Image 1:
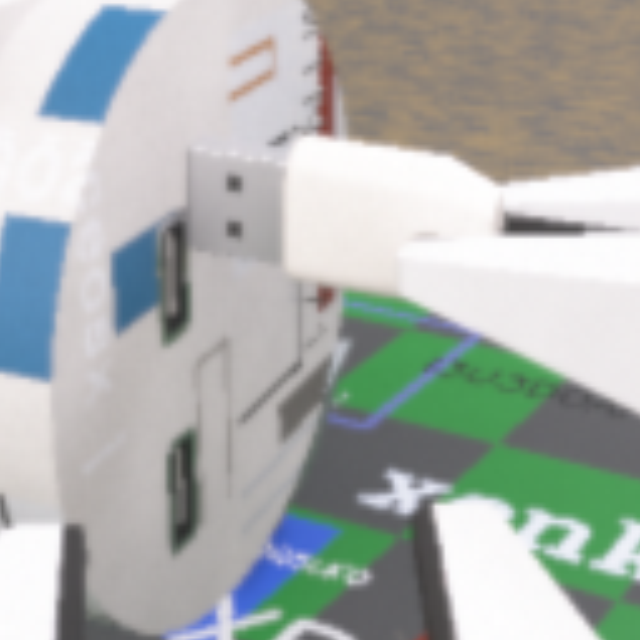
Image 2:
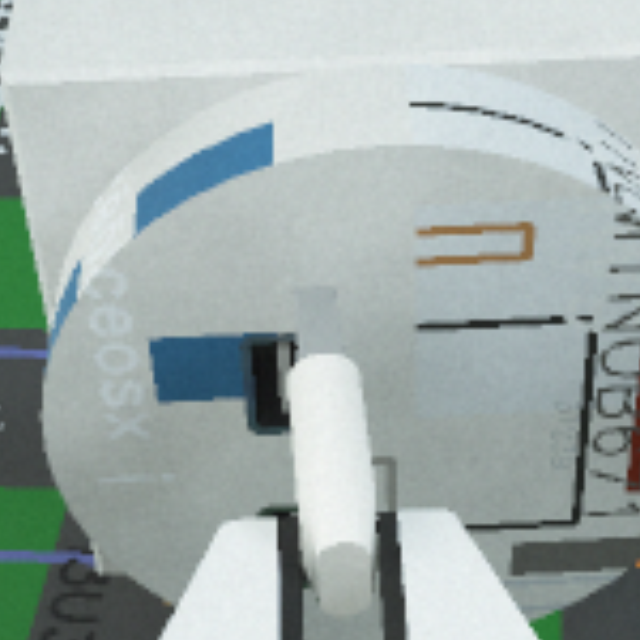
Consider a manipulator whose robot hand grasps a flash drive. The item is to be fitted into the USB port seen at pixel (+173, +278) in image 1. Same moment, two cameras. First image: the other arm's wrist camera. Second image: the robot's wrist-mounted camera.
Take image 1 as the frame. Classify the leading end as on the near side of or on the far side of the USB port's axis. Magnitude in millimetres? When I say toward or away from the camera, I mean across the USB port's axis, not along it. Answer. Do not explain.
1.0 mm to the far side

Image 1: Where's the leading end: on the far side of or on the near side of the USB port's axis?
far side

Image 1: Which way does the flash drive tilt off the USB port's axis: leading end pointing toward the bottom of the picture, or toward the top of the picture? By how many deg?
1 deg up

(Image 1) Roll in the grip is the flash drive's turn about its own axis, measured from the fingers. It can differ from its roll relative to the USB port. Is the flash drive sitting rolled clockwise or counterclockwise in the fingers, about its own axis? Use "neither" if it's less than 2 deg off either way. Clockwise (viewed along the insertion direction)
neither

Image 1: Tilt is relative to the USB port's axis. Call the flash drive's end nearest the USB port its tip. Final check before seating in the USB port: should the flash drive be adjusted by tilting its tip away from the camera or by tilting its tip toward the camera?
It should be adjusted by tilting its tip 3° away from the camera.

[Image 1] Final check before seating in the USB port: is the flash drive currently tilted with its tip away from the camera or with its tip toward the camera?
It is tilted with its tip 3° toward the camera.

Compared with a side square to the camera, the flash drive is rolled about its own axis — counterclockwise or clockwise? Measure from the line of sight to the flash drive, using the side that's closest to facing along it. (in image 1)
counterclockwise
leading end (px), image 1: (194, 192)
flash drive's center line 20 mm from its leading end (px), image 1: (366, 220)
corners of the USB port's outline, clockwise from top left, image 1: (160, 231), (182, 216), (186, 322), (165, 339)
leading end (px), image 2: (316, 327)
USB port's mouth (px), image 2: (277, 385)
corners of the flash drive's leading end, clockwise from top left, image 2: (292, 286), (335, 283), (339, 365), (298, 369)
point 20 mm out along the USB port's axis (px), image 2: (279, 518)
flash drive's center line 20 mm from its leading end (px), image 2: (331, 465)
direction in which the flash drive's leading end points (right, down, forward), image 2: [-0.11, -0.68, 0.72]
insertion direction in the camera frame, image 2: [-0.06, -0.65, 0.75]
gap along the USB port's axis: 0.5 mm
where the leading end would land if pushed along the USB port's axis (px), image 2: (316, 324)
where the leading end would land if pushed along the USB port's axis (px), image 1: (190, 191)
